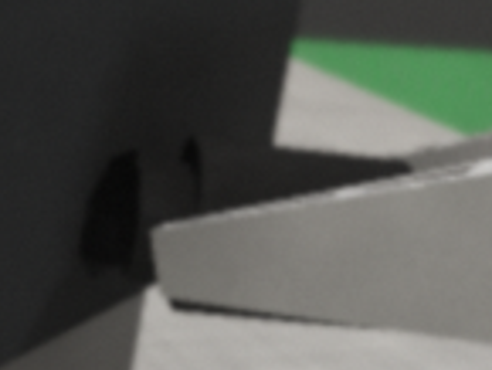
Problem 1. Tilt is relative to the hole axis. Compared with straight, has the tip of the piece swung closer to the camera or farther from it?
closer
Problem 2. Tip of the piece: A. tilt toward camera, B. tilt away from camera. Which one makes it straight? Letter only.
B
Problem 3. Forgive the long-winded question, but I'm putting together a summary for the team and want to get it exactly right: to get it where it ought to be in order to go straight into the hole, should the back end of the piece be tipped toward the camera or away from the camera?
Toward
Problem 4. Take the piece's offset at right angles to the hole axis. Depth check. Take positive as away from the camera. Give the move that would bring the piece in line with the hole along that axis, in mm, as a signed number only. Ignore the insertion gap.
+4.1
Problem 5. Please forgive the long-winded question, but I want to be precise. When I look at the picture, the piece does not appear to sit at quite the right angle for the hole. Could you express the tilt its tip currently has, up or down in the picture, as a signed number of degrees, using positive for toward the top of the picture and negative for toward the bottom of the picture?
-11.4°
